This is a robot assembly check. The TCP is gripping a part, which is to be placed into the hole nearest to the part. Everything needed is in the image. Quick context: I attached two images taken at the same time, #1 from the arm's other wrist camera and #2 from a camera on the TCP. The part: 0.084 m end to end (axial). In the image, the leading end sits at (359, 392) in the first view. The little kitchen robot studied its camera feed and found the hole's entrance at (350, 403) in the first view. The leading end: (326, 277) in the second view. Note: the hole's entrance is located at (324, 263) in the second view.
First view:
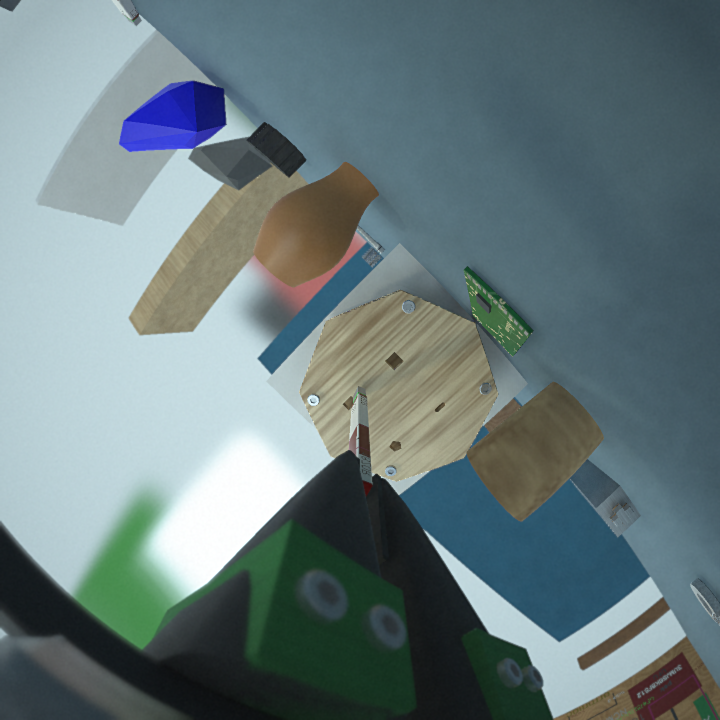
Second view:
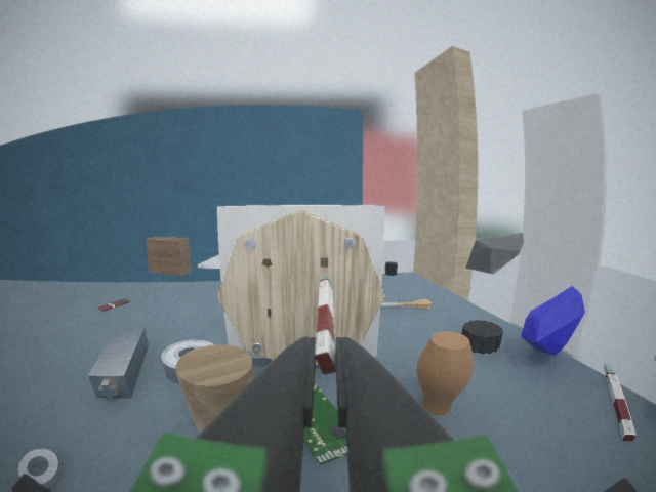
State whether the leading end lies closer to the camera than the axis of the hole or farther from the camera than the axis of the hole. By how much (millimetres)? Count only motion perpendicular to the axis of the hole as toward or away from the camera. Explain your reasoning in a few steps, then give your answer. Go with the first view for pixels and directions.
The first view: leading end at (359, 392), hole at (350, 403)
The second view: leading end at (326, 277), hole at (324, 263)
Let g be the gap along the axis, d the offset away from the first view's camera, and s the offset to the right in the first view
s ≈ 2.9 mm
In the first view it looks -6.5 mm out along the axis: 0.35 g + 0.94 d - 0.02 s = -6.5
In the second view it looks 8.0 mm out along the axis: 0.23 g - 0.94 d + 0.25 s = 8.0
Solving: g = 1.4 mm, d = -7.4 mm
=> closer, 7.4 mm

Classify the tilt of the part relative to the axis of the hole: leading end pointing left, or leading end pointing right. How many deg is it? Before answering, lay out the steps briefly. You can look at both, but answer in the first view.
Leading end at (359, 392)
50 mm back along its center line: (359, 436)
If it were straight, that would be at (347, 435)
The difference has a component of 11.3 px right
At about 2.84 px/mm, that's 11.3 / 2.84 = 4.0 mm
Its tail end leans asin(4.0 / 50) = 5° that way, so its leading end points left
=> left, 5 degrees

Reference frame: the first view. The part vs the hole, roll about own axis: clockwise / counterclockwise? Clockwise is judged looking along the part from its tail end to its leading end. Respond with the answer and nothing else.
counterclockwise

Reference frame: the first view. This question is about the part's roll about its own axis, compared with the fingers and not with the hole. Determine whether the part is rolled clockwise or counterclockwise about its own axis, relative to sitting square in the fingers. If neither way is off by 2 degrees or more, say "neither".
counterclockwise
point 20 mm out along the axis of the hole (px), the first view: (345, 418)
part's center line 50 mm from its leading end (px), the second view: (326, 315)
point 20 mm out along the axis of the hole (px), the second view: (326, 272)
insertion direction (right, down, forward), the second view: [-0.07, -0.17, 0.98]
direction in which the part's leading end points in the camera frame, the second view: [0.00, -0.21, 0.98]
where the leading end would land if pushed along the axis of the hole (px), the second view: (326, 276)
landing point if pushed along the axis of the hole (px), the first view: (359, 391)

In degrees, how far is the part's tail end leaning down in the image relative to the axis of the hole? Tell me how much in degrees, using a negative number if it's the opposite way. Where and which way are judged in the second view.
3

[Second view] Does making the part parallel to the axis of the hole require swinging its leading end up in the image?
no

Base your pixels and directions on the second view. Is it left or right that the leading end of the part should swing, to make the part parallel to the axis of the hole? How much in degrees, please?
left, 4 degrees
